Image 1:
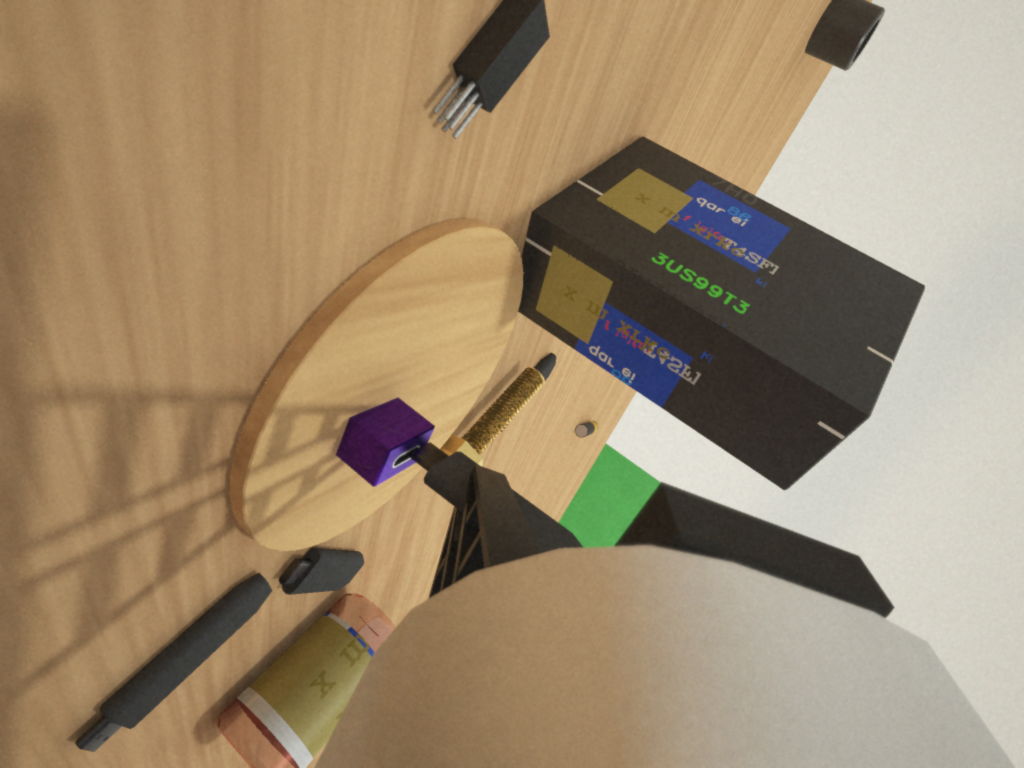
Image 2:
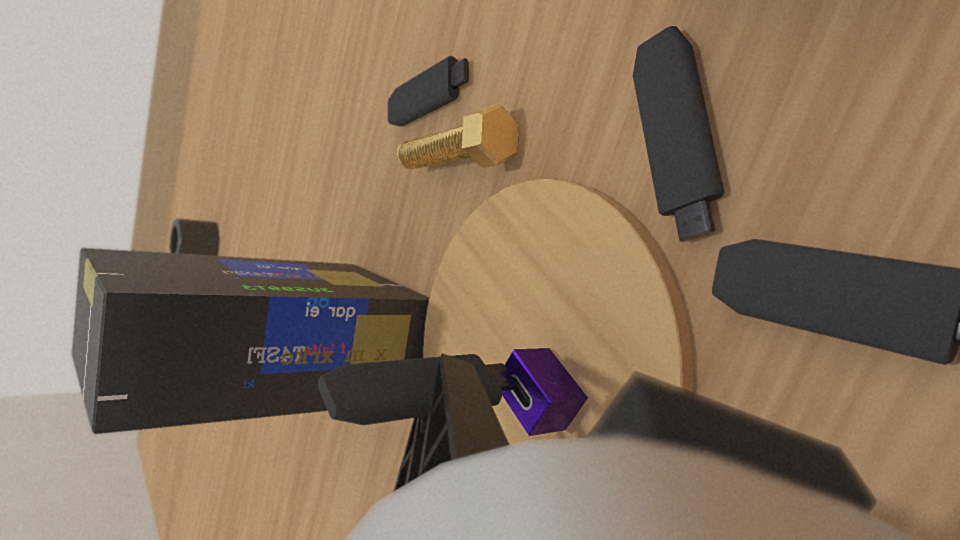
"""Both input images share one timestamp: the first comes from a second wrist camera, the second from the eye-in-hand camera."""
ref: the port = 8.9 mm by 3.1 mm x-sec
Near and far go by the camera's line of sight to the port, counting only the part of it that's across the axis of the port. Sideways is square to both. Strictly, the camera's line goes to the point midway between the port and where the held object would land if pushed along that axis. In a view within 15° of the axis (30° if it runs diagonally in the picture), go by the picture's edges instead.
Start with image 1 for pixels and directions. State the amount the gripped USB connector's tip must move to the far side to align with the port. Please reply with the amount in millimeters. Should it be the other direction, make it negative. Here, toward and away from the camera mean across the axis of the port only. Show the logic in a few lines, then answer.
Image 1: tip at (420, 449), port at (406, 456)
Image 2: tip at (508, 376), port at (519, 392)
Let g be the gap along the axis, d the offset away from image 1's camera, and s the offset downward in image 1
s ≈ -3.3 mm
In image 1 it looks 1.5 mm out along the axis: 0.94 g + 0.34 d = 1.5
In image 2 it looks -4.1 mm across the axis (down is positive): -1.0 d = -4.1
Solving: g = 0.1 mm, d = 4.1 mm
Answer: -4.1
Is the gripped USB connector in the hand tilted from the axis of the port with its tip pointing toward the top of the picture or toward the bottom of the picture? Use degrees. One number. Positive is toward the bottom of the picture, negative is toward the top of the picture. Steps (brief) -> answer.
Tip at (420, 449)
30 mm back along its center line: (517, 522)
If it were straight, that would be at (515, 525)
The difference has a component of 4.0 px toward the top of the picture
At about 4.37 px/mm, that's 4.0 / 4.37 = 0.9 mm
Its back end leans asin(0.9 / 30) = 2° that way, so its tip points toward the bottom of the picture
Answer: 2
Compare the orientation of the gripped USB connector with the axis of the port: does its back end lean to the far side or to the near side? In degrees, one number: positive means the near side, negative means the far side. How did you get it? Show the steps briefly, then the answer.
If it were straight, the gripped USB connector would be seen about 71° from end-on
It's seen about 69° from end-on
Its back end leans 71 - 69 = 2° to the near side, so its tip points to the far side
Answer: 2
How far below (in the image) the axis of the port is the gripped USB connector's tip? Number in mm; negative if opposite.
-3.3
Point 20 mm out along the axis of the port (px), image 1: (470, 508)
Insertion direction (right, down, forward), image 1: [-0.78, -0.56, 0.27]
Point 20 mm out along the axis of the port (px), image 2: (453, 398)
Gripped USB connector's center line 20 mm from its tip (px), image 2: (441, 384)
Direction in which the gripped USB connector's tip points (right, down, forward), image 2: [0.80, 0.02, 0.60]
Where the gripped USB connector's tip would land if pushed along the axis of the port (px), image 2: (509, 376)
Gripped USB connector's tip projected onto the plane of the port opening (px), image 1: (419, 449)
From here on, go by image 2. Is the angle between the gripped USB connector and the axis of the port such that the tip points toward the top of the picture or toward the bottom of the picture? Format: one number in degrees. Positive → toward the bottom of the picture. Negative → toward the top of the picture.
-2
